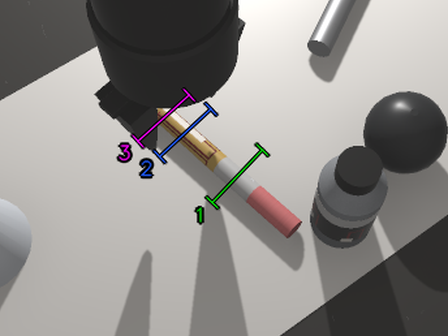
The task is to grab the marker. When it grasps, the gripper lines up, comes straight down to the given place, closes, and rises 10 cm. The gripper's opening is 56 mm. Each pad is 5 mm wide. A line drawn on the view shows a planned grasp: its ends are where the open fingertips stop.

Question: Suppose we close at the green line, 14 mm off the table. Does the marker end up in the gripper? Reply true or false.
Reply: false
